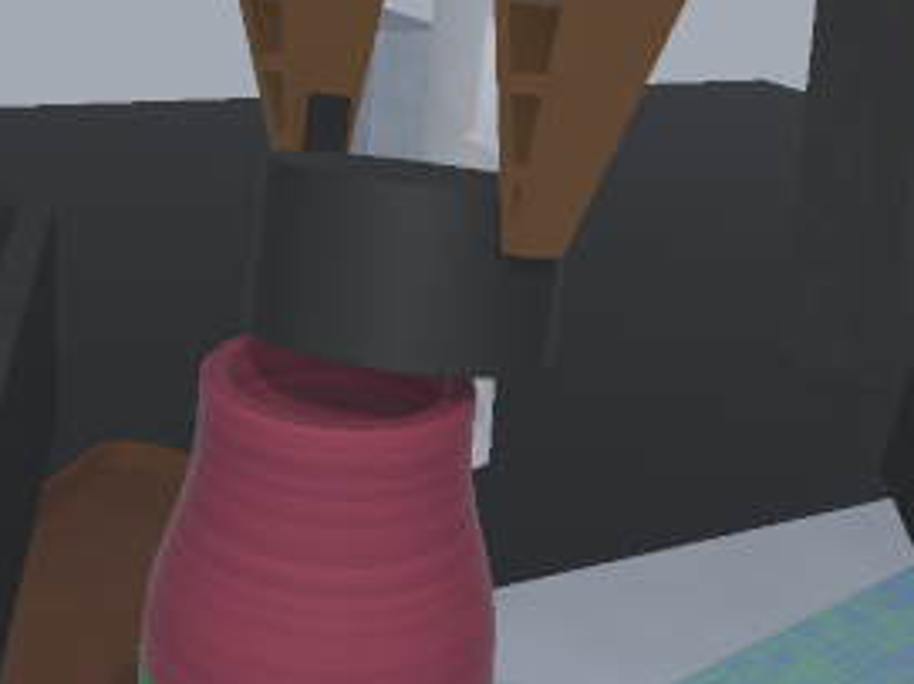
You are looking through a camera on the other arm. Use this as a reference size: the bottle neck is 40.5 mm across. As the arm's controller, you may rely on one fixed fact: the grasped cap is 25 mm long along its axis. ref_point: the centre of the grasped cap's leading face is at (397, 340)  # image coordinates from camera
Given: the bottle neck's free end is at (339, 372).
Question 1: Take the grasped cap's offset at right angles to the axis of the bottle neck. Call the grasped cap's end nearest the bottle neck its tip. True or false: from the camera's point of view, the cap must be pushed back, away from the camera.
False

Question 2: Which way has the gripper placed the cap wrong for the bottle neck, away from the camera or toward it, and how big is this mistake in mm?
Away from the camera, 2.9 mm.

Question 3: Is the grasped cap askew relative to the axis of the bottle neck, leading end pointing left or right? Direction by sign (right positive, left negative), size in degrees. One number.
-2

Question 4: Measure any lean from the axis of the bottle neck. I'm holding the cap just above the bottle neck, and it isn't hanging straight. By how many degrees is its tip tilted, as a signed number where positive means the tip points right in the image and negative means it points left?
-2°

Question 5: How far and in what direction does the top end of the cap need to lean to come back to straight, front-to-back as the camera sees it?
10° toward the camera
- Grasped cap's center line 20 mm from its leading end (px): (412, 204)
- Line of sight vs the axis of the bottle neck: 68°
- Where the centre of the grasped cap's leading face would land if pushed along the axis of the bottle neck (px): (394, 370)
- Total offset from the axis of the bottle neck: 8.5 mm
